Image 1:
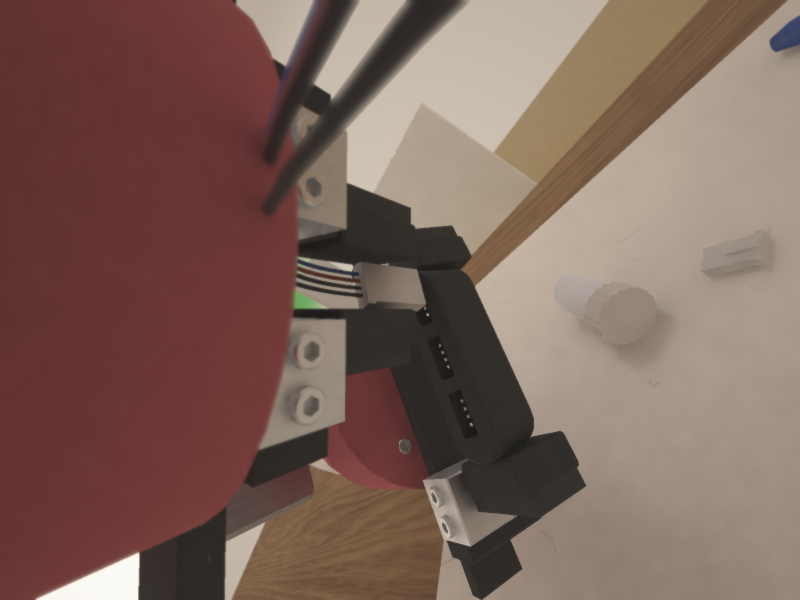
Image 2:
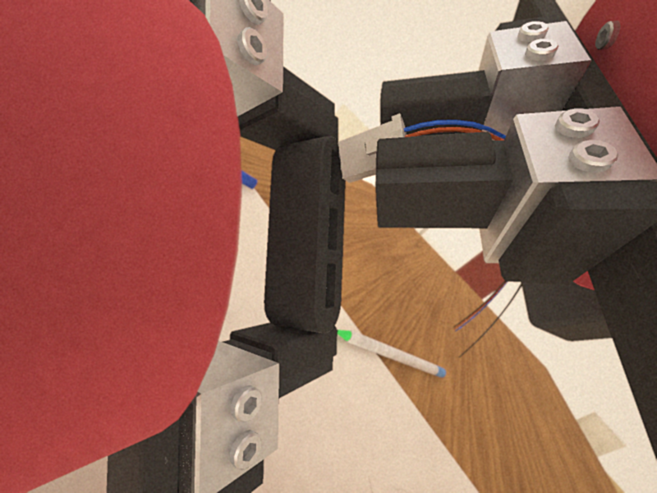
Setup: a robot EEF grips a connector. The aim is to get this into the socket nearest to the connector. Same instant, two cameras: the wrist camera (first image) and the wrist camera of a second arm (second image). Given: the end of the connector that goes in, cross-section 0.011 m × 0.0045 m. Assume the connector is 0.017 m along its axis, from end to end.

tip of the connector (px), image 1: (417, 290)
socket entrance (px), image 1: (419, 305)
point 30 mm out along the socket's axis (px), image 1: (319, 318)
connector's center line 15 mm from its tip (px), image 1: (369, 285)
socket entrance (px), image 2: (335, 172)
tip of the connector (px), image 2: (343, 162)
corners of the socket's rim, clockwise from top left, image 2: (331, 147), (340, 155), (338, 196), (330, 191)
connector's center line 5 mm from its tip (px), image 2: (359, 157)
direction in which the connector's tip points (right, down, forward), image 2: [-0.88, 0.17, 0.45]
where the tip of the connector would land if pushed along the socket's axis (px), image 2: (339, 163)
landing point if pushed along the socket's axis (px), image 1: (420, 290)
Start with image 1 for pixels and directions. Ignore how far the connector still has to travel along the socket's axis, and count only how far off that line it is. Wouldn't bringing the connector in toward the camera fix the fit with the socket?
No
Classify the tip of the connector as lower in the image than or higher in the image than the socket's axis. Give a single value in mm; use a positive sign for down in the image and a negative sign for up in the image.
-4.3
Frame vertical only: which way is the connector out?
Toward the top
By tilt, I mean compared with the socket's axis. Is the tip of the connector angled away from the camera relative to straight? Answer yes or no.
no
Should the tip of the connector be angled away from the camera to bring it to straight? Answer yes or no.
yes
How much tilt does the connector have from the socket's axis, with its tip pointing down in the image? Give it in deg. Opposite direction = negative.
8.8
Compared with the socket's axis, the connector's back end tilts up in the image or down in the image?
up
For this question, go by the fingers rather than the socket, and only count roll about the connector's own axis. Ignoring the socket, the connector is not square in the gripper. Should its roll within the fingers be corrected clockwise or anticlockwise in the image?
Clockwise
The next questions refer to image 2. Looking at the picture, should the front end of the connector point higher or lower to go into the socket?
higher
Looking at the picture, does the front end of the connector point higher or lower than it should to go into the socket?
lower
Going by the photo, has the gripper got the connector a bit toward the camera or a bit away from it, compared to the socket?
A bit away from the camera, 3.8 mm.
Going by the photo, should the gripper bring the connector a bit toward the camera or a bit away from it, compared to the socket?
A bit toward the camera, 3.8 mm.
